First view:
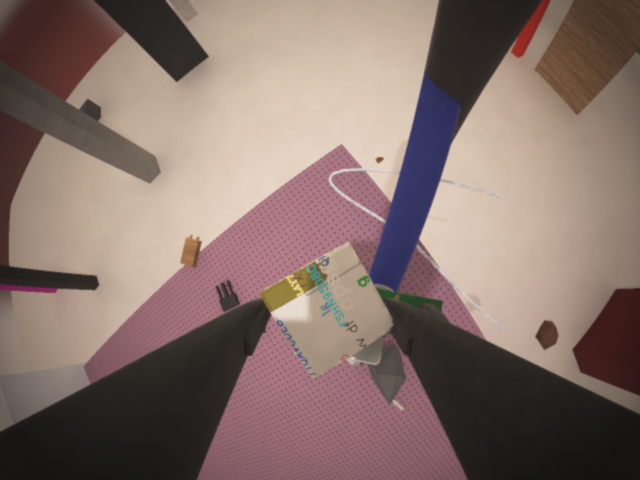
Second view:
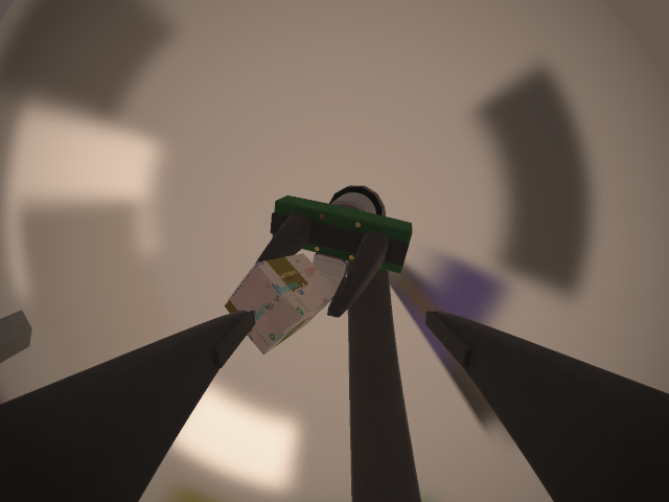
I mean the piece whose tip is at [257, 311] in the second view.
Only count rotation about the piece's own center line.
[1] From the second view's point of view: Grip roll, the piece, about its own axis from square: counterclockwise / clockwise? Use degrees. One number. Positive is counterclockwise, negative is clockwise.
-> -31

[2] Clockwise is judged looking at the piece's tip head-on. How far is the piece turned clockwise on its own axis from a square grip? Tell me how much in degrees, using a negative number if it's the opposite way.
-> 31
